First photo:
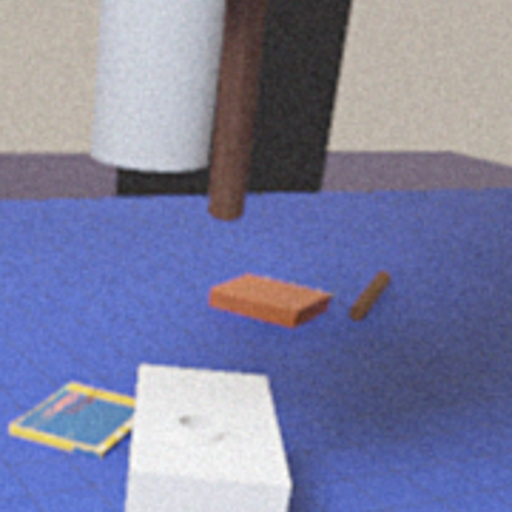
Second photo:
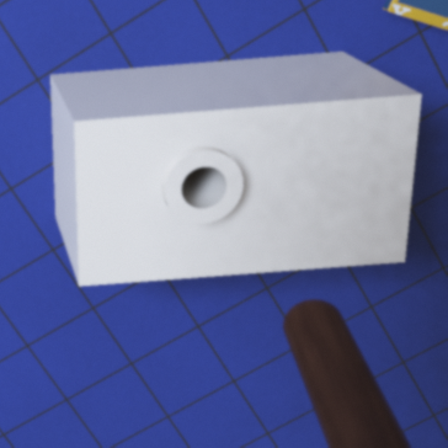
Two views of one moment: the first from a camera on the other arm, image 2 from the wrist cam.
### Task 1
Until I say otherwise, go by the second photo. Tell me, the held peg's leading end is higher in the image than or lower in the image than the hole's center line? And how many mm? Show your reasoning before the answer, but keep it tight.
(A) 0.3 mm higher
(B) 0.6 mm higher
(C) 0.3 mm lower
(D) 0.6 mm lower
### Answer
Tip at [312, 323], hole at [203, 187]
Gap along the axis ≈ 36.7 mm
Pushed straight in, it lands at [209, 191]
Its miss has a component of 4.1 px toward the bottom of the picture
Scale that way ≈ 6.62 px/mm
Offset = 4.1 / 6.62 = 0.6 mm
Answer: D

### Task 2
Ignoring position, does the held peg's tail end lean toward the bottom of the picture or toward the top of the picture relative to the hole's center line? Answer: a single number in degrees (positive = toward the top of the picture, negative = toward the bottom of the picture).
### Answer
2

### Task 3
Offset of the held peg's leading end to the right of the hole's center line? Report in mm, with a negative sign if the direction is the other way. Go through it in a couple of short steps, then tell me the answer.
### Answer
Tip at [312, 323], hole at [203, 187]
Gap along the axis ≈ 36.7 mm
Pushed straight in, it lands at [209, 191]
Its miss has a component of 6.1 px right
Scale that way ≈ 7.07 px/mm
Offset = 6.1 / 7.07 = 0.9 mm
Answer: 0.9
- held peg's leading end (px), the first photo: [225, 215]
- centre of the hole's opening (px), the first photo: [195, 422]
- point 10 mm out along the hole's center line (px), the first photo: [202, 369]
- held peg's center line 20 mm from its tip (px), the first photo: [237, 89]
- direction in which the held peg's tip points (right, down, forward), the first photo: [-0.01, 0.82, 0.57]
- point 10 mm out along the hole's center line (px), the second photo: [225, 215]
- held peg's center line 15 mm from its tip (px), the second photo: [348, 402]
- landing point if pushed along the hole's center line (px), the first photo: [199, 420]

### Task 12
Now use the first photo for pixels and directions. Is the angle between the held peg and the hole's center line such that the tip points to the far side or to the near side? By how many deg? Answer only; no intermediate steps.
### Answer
10 degrees to the far side
